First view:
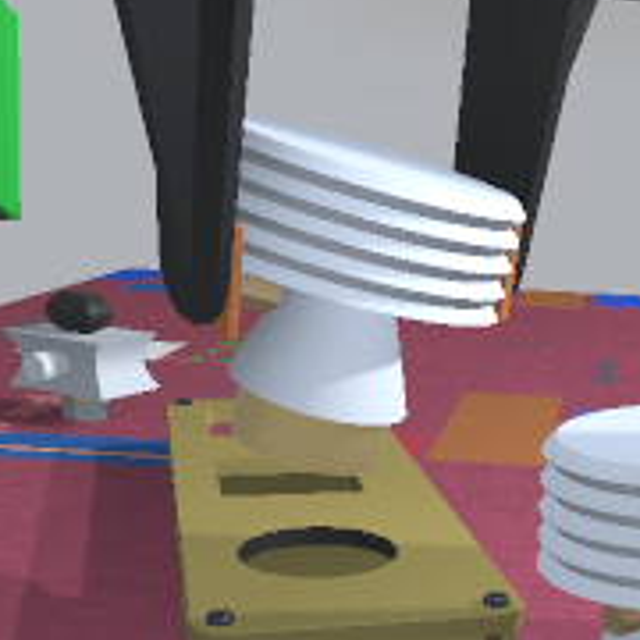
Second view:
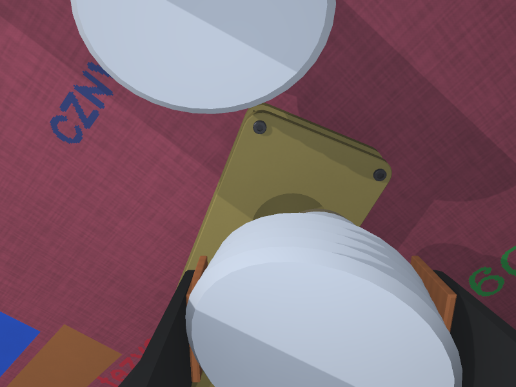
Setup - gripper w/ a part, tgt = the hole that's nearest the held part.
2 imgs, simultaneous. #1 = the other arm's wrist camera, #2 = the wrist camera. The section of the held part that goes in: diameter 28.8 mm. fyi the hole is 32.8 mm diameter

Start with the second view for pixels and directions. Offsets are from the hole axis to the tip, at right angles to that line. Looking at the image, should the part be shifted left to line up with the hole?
Yes
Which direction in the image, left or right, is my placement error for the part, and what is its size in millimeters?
Right, 8.9 mm
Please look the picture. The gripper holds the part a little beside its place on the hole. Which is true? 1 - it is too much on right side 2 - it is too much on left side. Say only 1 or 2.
1
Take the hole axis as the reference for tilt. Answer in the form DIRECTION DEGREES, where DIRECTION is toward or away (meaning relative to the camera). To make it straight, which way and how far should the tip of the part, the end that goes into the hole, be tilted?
toward 12.9
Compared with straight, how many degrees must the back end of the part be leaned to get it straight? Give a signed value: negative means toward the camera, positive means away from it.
+12.9°
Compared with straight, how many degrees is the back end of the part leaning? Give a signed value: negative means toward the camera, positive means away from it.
-12.9°
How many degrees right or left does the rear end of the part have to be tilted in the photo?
7.1° right.
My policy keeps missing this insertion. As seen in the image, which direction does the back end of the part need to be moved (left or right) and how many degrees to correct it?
Right, 7.1 degrees
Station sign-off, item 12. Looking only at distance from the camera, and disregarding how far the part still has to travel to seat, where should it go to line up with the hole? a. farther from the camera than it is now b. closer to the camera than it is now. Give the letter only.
a
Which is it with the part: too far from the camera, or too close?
Too close to the camera, 6.8 mm.
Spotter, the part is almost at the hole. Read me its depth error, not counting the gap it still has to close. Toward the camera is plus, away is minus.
+6.8 mm
